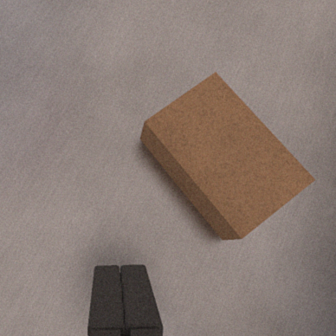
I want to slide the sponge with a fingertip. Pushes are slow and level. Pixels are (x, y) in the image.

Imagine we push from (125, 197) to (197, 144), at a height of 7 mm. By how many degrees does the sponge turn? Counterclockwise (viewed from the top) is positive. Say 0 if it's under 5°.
-25
